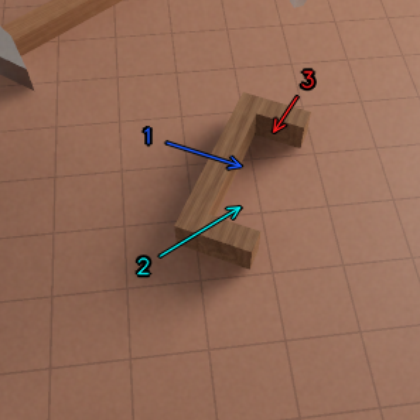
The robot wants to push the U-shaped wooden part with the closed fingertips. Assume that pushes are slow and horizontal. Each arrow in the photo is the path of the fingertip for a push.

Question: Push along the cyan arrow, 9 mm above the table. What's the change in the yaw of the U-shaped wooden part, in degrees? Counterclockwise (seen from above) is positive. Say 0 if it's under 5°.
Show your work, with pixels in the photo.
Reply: The push goes from (160, 256) to (239, 207).
In the photo, it goes mostly right.
The center of mass is at (235, 171).
The push's line passes below the center of mass.
Pushing right, below the center of mass, turns it counterclockwise.
Answer: 16
